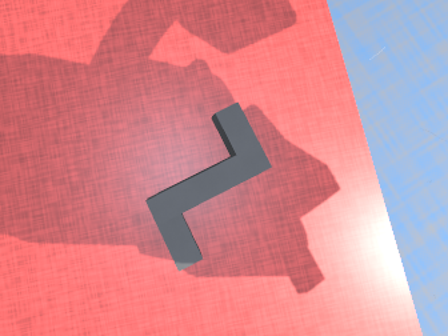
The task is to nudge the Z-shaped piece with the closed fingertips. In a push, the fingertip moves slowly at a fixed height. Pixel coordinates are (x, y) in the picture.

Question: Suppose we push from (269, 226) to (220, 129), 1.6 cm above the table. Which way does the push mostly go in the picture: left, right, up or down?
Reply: up

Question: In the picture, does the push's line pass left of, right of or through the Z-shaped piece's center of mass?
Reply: Right of it

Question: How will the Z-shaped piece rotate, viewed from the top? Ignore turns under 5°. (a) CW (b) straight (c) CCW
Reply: c
